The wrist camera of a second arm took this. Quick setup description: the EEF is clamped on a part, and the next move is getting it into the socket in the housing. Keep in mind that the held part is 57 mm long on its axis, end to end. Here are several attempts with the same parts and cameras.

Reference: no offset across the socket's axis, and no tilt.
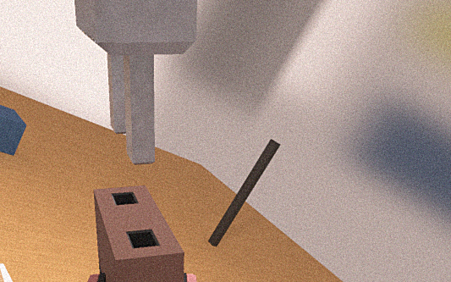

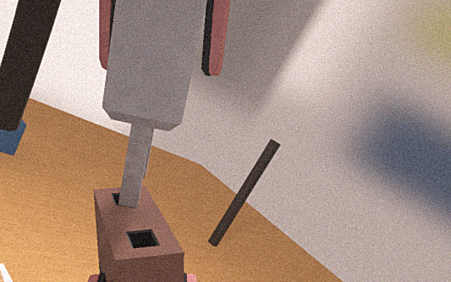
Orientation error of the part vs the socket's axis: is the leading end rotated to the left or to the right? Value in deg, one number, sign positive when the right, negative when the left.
-11

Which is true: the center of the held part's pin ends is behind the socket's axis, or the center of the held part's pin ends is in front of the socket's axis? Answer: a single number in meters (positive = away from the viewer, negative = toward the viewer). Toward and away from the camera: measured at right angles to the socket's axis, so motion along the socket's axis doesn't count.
0.013

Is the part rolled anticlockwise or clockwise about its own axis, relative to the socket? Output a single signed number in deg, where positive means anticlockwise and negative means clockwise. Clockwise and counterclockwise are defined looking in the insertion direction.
-16

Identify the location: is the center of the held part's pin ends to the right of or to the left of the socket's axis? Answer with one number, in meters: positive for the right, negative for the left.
0.000

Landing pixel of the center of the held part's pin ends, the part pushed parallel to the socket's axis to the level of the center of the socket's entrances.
(134, 194)

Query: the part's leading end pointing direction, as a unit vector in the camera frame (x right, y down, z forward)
[-0.20, 0.88, 0.43]

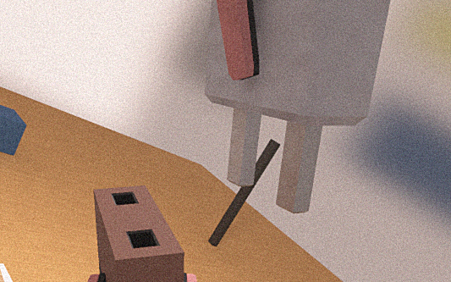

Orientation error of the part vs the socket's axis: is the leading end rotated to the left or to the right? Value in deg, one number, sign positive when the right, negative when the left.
-2

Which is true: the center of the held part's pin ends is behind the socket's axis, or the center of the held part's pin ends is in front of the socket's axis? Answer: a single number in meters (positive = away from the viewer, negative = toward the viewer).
0.012

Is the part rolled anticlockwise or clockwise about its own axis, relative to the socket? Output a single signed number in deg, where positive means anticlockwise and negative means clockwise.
9

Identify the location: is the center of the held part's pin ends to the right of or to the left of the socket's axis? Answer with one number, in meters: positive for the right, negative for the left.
0.029

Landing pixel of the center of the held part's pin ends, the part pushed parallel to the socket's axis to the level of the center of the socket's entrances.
(263, 200)

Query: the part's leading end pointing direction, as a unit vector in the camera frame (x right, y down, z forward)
[-0.05, 0.92, 0.38]

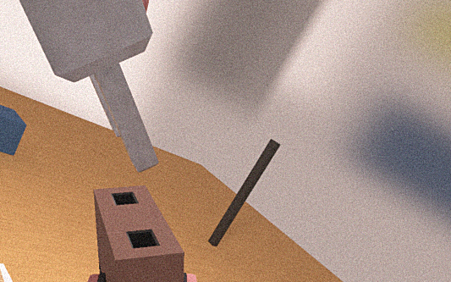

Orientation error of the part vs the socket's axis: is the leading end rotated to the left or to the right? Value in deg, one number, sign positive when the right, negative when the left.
20

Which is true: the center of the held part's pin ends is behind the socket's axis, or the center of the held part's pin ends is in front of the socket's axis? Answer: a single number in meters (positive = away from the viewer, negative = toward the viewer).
-0.003

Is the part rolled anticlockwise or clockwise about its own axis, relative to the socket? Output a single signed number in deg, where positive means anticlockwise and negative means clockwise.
1

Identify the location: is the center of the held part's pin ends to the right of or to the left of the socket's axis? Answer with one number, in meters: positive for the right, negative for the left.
0.001

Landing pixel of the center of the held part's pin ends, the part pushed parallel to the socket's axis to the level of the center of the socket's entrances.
(136, 222)

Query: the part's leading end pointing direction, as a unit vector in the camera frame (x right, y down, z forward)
[0.33, 0.77, 0.54]

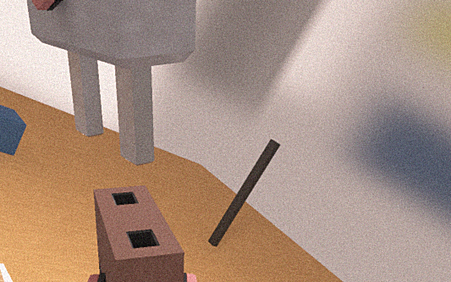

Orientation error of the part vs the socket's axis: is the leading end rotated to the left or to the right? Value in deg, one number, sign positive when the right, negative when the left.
1

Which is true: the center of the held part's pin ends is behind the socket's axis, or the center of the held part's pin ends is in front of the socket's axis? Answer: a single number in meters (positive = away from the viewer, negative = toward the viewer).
0.005

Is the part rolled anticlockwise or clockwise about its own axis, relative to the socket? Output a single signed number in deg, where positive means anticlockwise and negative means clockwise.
19

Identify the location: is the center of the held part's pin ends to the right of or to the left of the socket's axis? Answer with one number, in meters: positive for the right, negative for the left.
-0.004

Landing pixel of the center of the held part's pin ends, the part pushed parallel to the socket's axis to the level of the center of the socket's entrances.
(115, 207)

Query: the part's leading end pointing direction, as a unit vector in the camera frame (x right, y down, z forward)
[0.01, 0.86, 0.51]

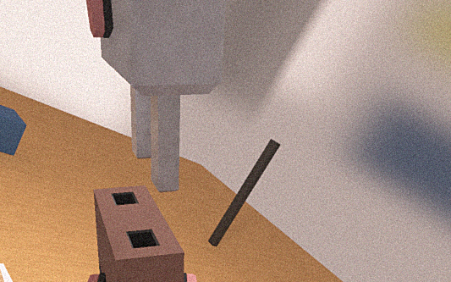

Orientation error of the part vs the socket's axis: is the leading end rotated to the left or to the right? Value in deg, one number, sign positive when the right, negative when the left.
0

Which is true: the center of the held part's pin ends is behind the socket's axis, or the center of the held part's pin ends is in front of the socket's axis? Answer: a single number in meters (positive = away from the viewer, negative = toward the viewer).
0.003

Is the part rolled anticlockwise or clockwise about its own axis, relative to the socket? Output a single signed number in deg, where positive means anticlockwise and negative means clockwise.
0

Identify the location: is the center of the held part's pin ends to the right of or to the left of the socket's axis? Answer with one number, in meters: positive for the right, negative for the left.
0.005

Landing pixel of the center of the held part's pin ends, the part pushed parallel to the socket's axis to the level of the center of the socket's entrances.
(153, 210)

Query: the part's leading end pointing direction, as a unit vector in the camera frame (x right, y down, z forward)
[-0.01, 0.88, 0.47]

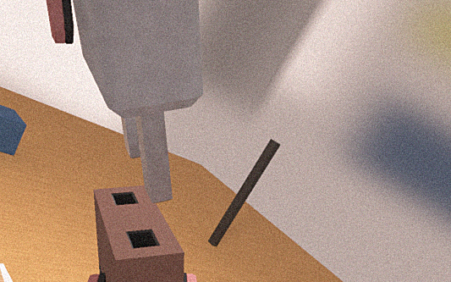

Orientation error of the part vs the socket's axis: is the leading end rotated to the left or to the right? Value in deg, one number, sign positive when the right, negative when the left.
6

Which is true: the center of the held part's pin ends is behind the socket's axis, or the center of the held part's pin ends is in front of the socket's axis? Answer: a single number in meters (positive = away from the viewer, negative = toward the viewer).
0.001

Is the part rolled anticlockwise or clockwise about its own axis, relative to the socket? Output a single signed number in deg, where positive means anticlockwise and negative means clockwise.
0

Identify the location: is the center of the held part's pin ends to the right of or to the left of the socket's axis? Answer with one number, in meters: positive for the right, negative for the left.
0.003

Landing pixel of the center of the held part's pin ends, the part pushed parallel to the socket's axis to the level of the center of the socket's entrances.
(147, 215)

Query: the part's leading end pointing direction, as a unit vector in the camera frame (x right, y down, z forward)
[0.09, 0.82, 0.57]

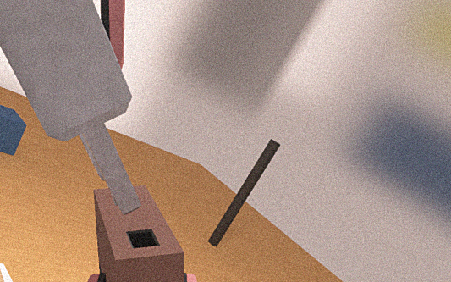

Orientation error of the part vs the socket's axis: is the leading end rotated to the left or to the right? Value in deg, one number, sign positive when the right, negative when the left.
21

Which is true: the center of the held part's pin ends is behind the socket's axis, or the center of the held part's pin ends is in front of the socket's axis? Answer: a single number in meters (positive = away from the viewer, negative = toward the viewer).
0.002

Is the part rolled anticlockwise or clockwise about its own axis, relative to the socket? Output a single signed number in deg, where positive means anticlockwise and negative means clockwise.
4

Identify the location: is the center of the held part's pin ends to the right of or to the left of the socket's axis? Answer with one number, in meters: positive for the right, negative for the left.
-0.003

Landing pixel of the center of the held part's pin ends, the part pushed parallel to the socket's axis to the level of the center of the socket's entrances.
(118, 213)

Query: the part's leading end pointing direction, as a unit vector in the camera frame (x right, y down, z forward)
[0.35, 0.79, 0.51]
